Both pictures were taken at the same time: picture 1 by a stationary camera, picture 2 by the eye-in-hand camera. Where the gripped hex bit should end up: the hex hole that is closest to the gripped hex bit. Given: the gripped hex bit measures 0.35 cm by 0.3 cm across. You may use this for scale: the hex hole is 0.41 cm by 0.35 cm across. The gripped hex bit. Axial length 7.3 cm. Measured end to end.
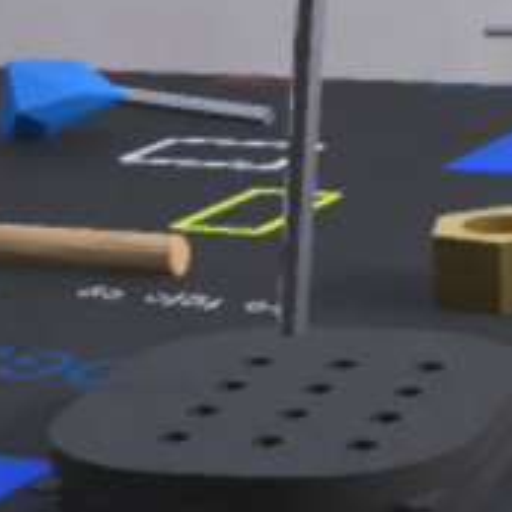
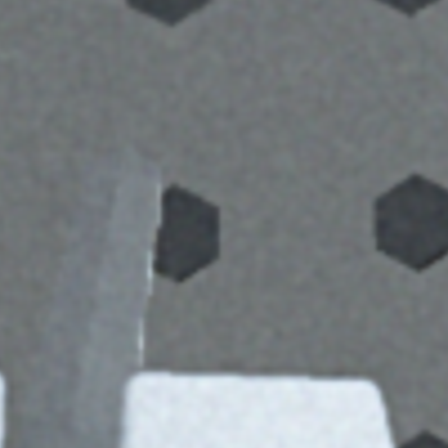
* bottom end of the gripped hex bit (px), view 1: (291, 333)
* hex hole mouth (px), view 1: (317, 388)
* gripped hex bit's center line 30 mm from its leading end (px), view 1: (306, 69)
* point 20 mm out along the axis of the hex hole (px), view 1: (308, 216)
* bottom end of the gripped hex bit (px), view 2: (122, 188)
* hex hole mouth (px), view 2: (176, 233)
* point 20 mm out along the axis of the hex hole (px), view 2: (166, 254)
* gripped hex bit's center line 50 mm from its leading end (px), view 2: (77, 433)
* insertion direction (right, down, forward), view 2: [-0.09, 0.14, 0.99]
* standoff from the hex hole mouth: 7.0 mm
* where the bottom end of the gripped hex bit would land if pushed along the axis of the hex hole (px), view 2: (127, 183)
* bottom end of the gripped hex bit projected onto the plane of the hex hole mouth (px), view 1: (294, 392)
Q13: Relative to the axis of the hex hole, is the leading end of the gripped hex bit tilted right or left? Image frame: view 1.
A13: left
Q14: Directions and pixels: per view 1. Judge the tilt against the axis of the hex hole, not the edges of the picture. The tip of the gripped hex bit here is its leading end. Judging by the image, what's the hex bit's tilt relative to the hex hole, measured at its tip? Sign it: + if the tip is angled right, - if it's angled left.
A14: -6°
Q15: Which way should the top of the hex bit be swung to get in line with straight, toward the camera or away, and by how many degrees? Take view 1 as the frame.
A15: Away from the camera, 2°
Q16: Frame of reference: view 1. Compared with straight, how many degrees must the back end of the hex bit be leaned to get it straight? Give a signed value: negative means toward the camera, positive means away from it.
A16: +2°
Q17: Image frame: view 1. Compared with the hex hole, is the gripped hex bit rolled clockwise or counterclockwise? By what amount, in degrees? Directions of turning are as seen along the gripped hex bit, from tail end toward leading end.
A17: clockwise, 5 degrees
